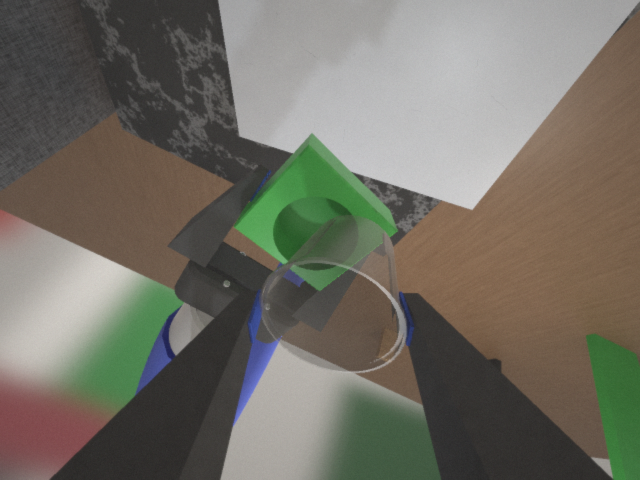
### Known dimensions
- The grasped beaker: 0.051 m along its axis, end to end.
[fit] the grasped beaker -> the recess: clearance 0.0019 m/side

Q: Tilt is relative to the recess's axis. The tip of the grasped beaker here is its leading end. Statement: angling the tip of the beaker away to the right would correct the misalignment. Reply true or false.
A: false

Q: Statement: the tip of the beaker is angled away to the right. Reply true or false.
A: true

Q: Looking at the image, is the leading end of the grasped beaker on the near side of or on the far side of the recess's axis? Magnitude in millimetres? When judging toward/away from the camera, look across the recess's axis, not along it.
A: far side, 5 mm

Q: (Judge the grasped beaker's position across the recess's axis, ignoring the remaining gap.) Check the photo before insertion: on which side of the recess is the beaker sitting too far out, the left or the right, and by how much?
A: The right, 20 mm

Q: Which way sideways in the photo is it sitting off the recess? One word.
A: right

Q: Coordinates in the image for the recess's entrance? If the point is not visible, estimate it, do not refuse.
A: (315, 236)

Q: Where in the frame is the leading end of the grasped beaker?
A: (352, 251)

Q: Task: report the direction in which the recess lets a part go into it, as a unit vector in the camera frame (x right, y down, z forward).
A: [0.03, -0.52, 0.85]

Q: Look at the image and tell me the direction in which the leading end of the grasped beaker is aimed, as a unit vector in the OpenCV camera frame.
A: [0.27, -0.50, 0.82]

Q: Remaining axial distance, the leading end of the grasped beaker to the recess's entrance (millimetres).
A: 7 mm

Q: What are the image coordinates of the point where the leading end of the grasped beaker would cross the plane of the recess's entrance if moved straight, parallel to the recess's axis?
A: (351, 244)

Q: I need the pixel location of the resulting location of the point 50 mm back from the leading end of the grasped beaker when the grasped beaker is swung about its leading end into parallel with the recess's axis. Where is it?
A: (360, 325)
